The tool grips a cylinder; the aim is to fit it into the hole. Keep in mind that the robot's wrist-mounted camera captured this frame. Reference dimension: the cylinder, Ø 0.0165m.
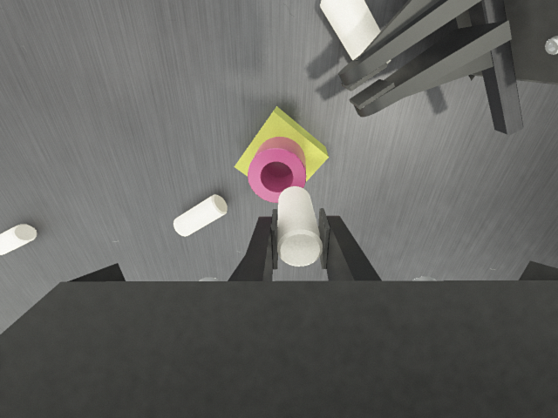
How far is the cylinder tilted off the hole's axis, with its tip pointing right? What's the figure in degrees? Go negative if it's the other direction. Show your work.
Tip at x=294, y=200
30 mm back along its center line: x=298, y=232
If it were straight, that would be at x=292, y=235
The difference has a component of 4.8 px right
At about 2.48 px/mm, that's 4.8 / 2.48 = 1.9 mm
Its rear end leans asin(1.9 / 30) = 4° that way, so its tip points left
Answer: -4
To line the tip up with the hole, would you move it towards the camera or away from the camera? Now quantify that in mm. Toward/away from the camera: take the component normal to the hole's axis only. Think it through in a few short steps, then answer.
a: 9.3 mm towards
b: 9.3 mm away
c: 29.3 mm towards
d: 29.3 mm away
Tip at x=294, y=200, hole at x=276, y=177
Gap along the axis ≈ 4.8 mm
Pushed straight in, it lands at x=294, y=196
Its miss has a component of 16.2 px away from the camera
Scale that way ≈ 1.74 px/mm
Offset = 16.2 / 1.74 = 9.3 mm
Answer: a
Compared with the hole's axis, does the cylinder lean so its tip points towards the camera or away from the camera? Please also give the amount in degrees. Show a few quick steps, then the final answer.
Tip at x=294, y=200
30 mm back along its center line: x=298, y=232
If it were straight, that would be at x=292, y=235
The difference has a component of 3.7 px towards the camera
At about 2.01 px/mm, that's 3.7 / 2.01 = 1.8 mm
Its rear end leans asin(1.8 / 30) = 3° that way, so its tip points away from the camera
Answer: Away, 3°
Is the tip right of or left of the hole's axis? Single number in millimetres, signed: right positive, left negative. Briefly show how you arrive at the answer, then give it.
Tip at x=294, y=200, hole at x=276, y=177
Gap along the axis ≈ 4.8 mm
Pushed straight in, it lands at x=294, y=196
Its miss has a component of 20.3 px right
Scale that way ≈ 1.92 px/mm
Offset = 20.3 / 1.92 = 10.6 mm
Answer: 10.6
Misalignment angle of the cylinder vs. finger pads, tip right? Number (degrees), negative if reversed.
-1
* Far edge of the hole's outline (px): x=275, y=192
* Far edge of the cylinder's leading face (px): x=292, y=212
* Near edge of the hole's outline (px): x=278, y=161
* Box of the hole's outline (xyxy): [260, 161, 293, 192]
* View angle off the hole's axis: 23°
